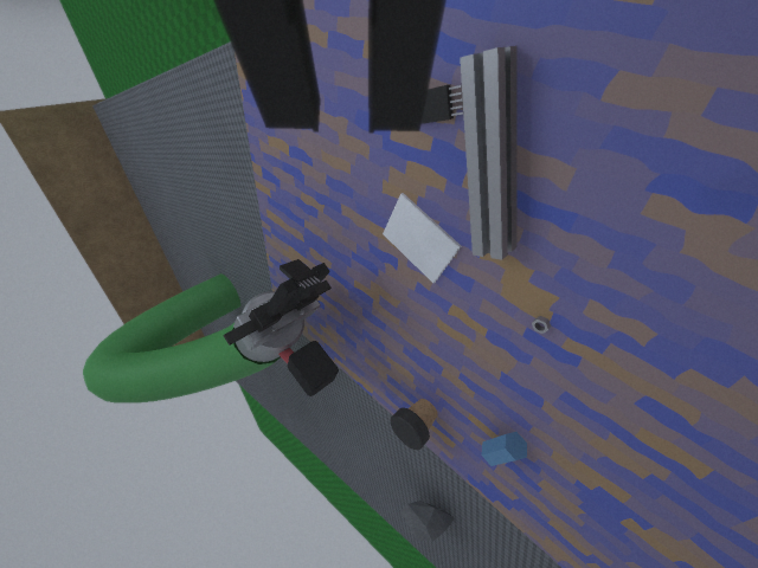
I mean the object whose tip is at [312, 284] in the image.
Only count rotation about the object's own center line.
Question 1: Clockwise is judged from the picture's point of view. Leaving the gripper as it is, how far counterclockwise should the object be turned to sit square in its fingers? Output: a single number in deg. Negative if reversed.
+5
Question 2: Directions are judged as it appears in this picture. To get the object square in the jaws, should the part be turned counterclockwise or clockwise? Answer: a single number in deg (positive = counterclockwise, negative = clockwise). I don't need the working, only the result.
+5
